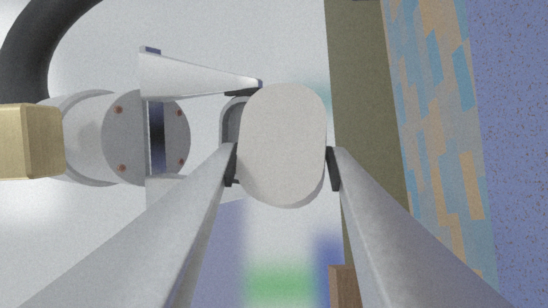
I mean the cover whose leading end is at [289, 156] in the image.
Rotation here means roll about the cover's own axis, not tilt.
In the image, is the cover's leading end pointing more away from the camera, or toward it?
Away
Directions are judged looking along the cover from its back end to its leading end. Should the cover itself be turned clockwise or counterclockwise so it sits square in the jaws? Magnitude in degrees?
Counterclockwise, 3°
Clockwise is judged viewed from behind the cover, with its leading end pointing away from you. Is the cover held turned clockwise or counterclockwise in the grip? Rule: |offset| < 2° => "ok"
Clockwise
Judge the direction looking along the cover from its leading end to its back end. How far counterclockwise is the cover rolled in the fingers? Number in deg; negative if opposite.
3
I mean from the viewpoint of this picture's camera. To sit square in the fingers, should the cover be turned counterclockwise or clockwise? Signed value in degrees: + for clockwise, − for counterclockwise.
-3
